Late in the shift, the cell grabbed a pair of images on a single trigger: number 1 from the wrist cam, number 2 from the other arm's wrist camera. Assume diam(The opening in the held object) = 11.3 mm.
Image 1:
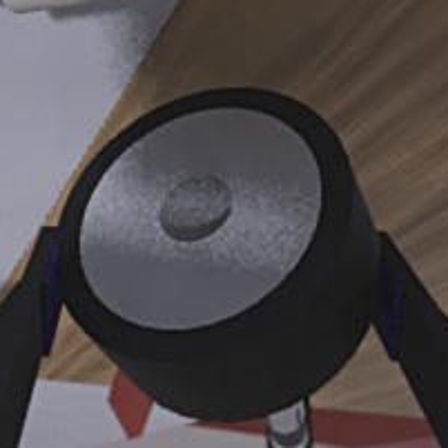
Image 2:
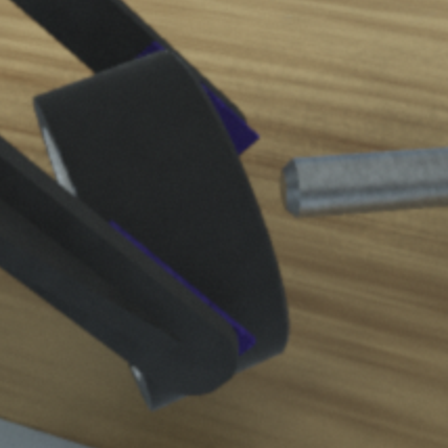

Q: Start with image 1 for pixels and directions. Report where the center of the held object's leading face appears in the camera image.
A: (239, 277)
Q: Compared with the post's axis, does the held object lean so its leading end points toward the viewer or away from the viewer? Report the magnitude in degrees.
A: Toward, 15°
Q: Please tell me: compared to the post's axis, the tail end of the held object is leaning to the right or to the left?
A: Left
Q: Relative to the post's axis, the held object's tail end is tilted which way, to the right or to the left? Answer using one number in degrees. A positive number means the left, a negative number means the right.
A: 10
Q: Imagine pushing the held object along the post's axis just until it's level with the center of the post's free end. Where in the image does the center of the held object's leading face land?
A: (244, 295)
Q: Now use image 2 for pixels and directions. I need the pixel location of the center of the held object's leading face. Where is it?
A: (221, 199)
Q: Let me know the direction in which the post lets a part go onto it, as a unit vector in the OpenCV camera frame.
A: [0.99, -0.06, 0.15]
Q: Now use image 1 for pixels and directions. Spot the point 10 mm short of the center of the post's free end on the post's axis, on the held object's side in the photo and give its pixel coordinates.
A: (251, 273)
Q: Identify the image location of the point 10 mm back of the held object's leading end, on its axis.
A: (218, 244)
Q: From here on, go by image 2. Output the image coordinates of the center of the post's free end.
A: (283, 188)
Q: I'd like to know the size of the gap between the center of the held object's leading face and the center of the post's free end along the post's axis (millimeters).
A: 9.4 mm
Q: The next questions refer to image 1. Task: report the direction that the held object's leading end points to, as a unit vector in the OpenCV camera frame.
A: [0.37, 0.68, 0.63]
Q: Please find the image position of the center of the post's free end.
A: (256, 292)
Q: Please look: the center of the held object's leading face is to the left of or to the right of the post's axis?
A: Left
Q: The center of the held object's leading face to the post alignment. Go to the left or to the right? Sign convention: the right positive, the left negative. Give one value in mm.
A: 2.1
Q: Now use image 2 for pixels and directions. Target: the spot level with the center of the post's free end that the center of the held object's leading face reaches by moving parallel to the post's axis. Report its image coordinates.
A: (286, 194)
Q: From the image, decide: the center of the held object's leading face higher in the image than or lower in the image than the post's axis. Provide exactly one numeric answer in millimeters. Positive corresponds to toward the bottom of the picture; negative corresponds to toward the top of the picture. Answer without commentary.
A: 0.8
